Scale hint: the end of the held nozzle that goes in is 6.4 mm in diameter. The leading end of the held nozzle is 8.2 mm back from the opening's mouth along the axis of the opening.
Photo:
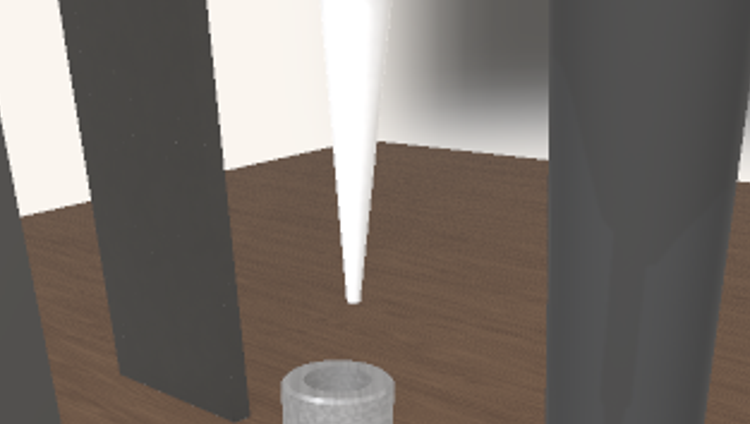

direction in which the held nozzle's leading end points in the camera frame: [0.00, 0.90, 0.44]
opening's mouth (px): [337, 378]
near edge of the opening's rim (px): [337, 392]
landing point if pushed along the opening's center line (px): [353, 378]

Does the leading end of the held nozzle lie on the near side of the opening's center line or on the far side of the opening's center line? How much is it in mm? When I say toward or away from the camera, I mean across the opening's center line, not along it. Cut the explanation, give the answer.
far side, 0.1 mm

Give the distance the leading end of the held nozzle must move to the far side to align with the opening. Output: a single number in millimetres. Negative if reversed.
-0.1
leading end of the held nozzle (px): [353, 300]
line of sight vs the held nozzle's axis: 72.5°
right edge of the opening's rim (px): [372, 379]
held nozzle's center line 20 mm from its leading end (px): [355, 84]
